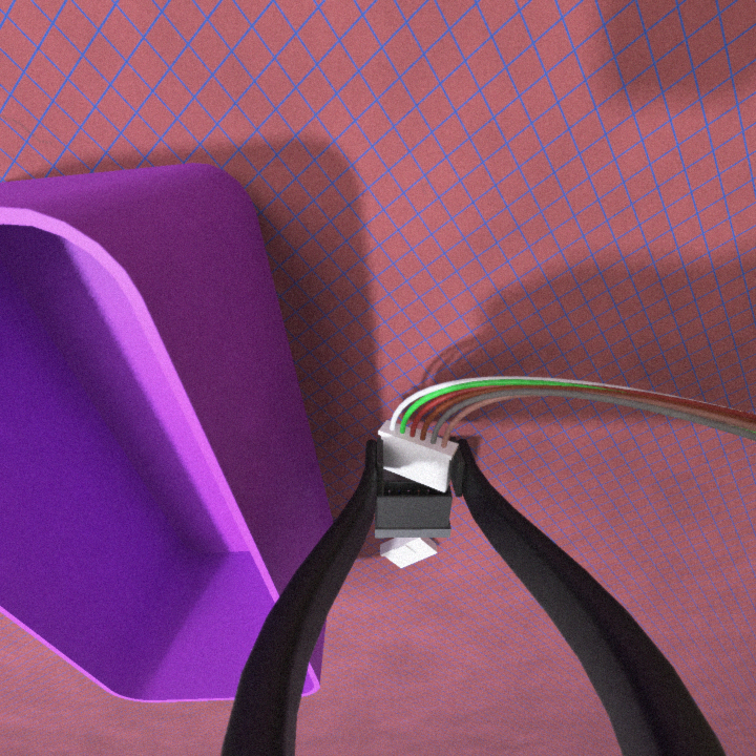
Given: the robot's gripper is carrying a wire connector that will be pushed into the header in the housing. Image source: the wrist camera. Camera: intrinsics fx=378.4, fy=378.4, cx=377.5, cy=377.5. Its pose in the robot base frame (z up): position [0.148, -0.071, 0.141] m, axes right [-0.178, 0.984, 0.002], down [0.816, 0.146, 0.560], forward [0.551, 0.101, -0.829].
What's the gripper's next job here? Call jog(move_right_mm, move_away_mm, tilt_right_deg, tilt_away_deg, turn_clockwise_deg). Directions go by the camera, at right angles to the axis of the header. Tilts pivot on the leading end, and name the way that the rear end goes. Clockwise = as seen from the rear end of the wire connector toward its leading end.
jog(-0.1, 0.1, 0, 0, -28)

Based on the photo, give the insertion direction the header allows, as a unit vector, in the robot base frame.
[0.98, 0.19, 0.00]

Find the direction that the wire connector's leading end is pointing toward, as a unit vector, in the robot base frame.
[0.98, 0.19, 0.00]

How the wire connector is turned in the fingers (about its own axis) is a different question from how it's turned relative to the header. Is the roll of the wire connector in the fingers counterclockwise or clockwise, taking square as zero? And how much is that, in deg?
clockwise, 28 degrees

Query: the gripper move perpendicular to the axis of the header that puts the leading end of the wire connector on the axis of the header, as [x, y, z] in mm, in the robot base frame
[0.0, 0.0, -0.1]

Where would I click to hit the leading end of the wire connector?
(415, 474)

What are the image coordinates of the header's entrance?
(413, 488)

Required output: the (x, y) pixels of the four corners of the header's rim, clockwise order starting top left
(380, 482), (446, 481), (448, 494), (380, 495)

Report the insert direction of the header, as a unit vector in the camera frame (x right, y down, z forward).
[0.01, 0.83, 0.56]

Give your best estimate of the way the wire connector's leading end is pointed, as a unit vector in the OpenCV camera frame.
[0.01, 0.83, 0.56]

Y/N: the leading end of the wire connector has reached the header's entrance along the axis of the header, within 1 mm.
no

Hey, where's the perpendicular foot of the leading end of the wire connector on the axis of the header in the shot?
(414, 474)

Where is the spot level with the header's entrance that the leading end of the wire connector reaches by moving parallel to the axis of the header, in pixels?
(414, 488)

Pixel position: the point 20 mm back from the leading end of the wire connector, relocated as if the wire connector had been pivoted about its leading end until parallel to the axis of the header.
(417, 438)

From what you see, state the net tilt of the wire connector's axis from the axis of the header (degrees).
0 degrees
